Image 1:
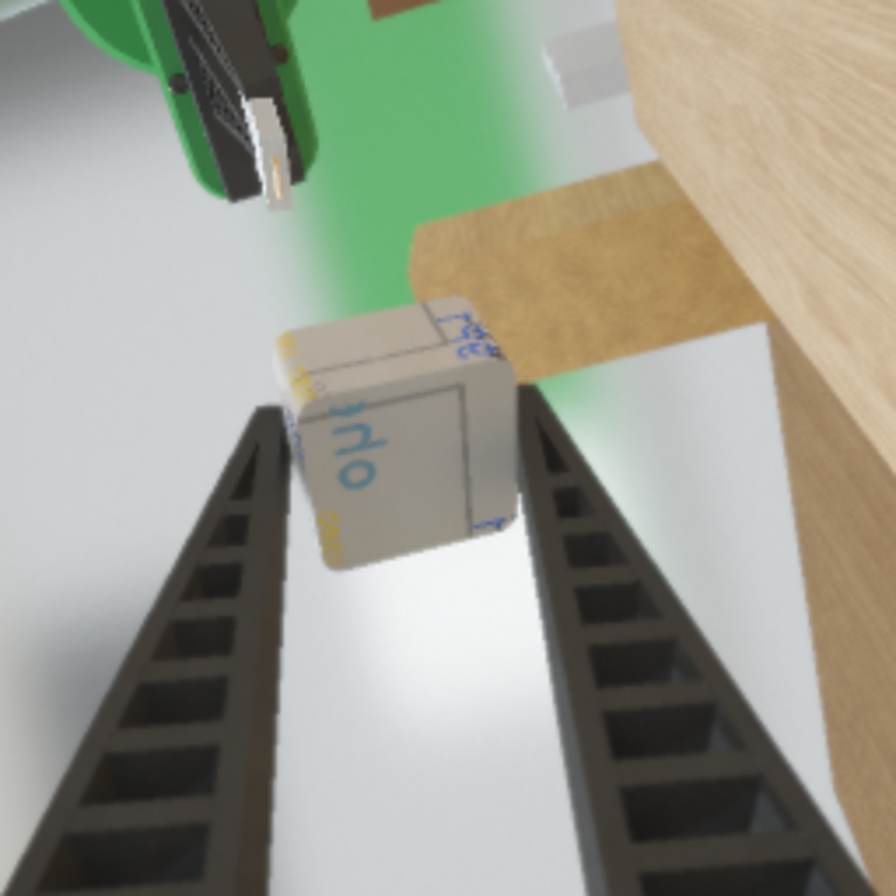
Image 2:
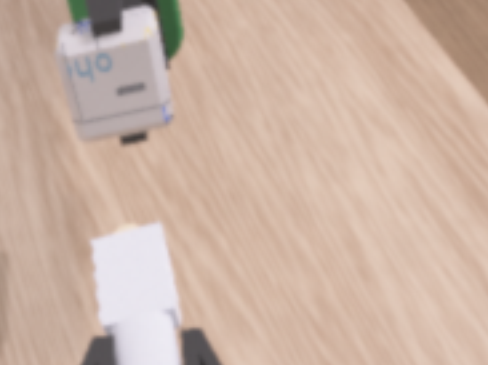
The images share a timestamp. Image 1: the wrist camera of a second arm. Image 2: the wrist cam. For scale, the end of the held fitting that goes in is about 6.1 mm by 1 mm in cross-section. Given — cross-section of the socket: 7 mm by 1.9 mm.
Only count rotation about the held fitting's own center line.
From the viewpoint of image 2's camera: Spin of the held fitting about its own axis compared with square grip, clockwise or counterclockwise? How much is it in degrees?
Counterclockwise, 9°

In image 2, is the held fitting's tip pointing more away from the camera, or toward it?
Away
